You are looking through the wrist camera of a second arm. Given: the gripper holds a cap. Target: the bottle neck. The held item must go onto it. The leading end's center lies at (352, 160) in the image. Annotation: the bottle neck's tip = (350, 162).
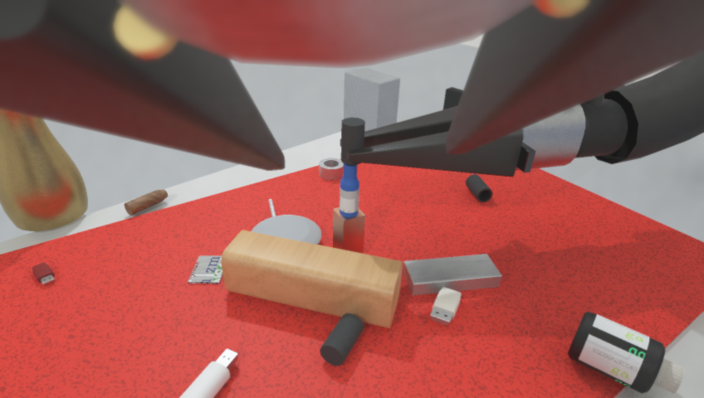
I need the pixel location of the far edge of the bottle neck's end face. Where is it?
(350, 159)
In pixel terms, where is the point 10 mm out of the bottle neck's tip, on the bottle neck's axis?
(350, 150)
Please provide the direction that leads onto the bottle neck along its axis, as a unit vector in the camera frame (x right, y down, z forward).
[-0.03, 0.86, 0.52]
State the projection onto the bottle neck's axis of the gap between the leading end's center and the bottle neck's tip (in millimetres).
2 mm
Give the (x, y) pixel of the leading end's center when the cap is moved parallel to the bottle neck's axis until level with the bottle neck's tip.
(352, 162)
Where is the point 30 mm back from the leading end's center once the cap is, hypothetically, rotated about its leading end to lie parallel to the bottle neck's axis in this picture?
(353, 122)
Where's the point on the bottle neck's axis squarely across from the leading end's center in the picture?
(350, 160)
